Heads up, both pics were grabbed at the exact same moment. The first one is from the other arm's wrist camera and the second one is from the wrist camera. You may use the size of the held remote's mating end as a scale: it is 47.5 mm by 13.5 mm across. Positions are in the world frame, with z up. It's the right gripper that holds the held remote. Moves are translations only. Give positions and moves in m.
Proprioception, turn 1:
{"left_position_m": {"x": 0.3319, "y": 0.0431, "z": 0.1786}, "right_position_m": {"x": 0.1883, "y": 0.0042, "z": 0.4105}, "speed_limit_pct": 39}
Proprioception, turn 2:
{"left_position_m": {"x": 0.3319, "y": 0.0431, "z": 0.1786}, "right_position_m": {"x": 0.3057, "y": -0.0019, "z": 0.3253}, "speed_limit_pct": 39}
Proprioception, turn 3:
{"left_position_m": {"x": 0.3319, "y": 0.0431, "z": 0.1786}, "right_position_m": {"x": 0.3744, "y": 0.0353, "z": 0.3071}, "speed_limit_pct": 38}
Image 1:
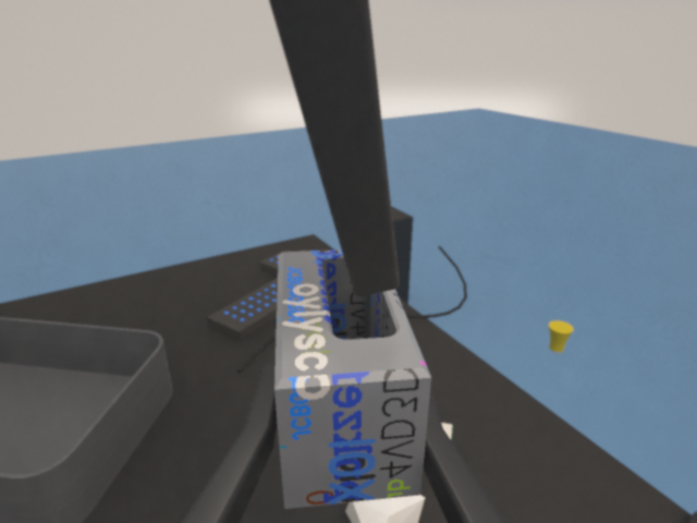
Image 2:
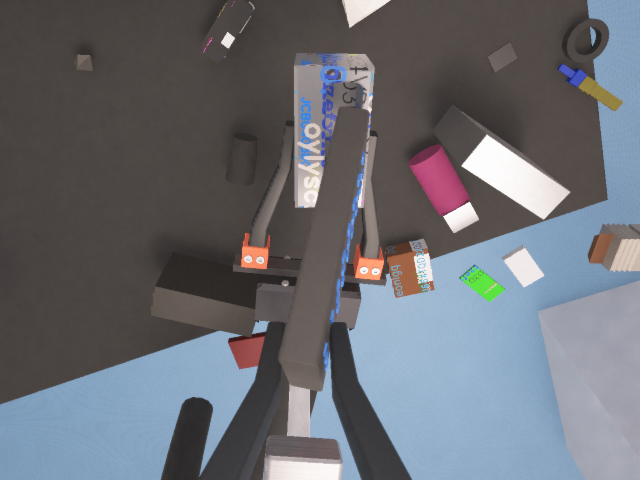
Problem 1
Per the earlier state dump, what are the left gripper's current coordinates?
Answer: {"x": 0.3319, "y": 0.0431, "z": 0.1786}
